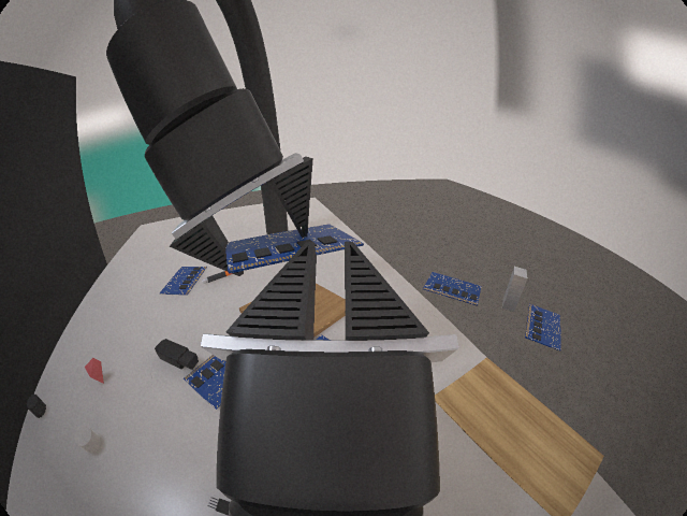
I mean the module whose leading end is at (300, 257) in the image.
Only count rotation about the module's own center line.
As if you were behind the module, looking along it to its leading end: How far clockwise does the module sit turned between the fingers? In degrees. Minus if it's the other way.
-23.5
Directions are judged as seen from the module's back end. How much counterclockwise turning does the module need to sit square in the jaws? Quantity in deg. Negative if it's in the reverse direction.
-23.5
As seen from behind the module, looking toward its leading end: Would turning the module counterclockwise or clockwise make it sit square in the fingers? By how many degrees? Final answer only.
clockwise, 23.5 degrees
